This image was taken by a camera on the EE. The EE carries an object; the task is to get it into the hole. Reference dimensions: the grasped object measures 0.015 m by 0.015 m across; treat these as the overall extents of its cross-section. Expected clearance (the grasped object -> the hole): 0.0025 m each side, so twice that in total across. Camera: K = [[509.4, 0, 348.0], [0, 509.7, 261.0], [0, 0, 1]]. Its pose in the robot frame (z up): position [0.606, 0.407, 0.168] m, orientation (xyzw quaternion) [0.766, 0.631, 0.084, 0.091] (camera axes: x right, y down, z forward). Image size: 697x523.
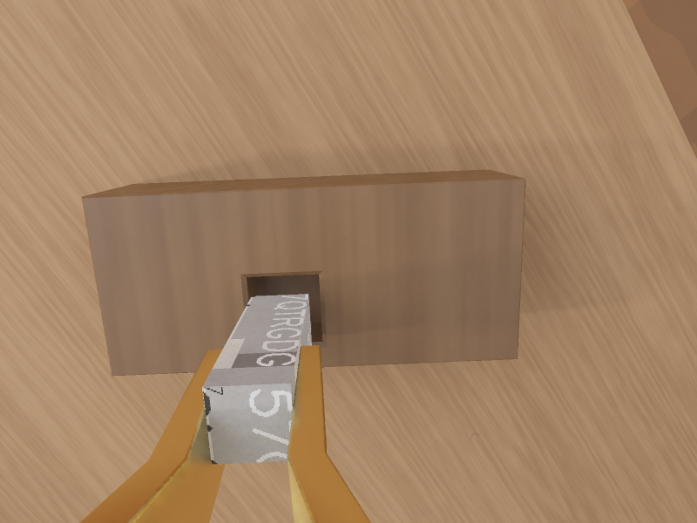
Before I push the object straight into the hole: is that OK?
Yes. It's lined up and straight, so guide it straight in.
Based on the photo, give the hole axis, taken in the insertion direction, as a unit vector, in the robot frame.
[0.00, 0.00, -1.00]
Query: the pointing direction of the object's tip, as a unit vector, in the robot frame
[0.00, 0.00, -1.00]
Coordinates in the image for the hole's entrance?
(284, 311)
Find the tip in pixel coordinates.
(282, 321)
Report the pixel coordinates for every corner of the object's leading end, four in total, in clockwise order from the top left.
(251, 296), (308, 293), (311, 346), (256, 349)
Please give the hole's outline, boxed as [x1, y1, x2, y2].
[245, 275, 322, 346]
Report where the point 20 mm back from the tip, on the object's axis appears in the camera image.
(272, 353)
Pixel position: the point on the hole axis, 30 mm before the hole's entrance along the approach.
(270, 357)
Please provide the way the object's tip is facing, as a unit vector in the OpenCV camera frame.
[-0.01, -0.25, 0.97]
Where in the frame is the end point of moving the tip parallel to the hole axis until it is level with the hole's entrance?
(284, 314)
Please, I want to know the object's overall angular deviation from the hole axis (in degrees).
0
